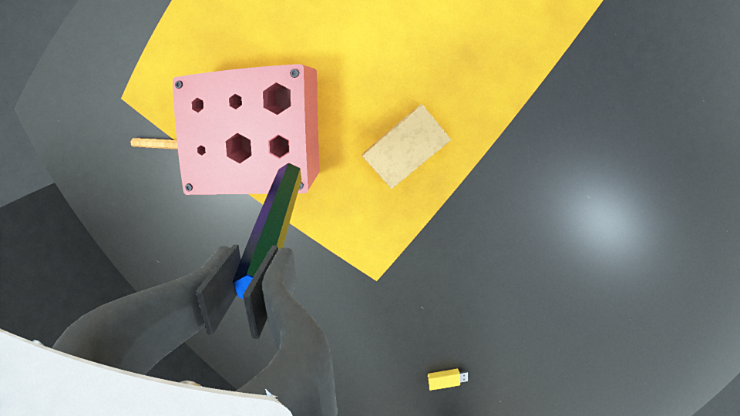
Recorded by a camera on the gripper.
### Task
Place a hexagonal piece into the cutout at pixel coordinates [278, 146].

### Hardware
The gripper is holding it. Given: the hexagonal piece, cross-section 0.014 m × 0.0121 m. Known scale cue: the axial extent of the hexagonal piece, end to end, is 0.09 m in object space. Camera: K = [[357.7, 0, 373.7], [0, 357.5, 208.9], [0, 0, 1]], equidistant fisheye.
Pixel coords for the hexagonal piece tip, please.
(290, 174)

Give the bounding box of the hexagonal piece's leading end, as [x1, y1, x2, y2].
[278, 163, 301, 184]

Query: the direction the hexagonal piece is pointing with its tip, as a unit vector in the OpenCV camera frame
[-0.05, -0.52, 0.86]

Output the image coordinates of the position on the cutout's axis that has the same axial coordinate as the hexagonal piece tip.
(264, 156)

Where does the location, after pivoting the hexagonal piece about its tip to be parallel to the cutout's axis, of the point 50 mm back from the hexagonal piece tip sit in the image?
(263, 203)

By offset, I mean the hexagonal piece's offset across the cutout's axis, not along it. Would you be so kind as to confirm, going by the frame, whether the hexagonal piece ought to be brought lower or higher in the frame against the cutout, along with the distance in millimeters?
Higher, 10.0 mm

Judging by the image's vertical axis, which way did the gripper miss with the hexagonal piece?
Down

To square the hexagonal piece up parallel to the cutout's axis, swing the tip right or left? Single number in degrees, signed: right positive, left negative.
2.8

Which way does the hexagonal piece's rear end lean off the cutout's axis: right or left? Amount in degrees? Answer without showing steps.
Right, 2.8°

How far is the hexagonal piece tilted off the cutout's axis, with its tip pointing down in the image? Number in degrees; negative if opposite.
-11.6

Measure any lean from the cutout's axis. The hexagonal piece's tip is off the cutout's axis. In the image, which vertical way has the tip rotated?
Up
